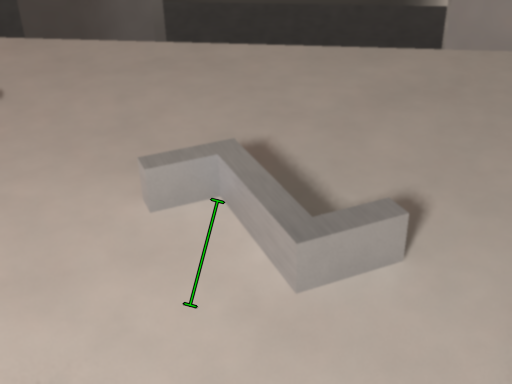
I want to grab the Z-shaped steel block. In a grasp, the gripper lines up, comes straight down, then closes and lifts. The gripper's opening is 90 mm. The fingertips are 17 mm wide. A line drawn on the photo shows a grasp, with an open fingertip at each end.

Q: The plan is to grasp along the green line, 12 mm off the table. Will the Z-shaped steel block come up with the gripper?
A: No.
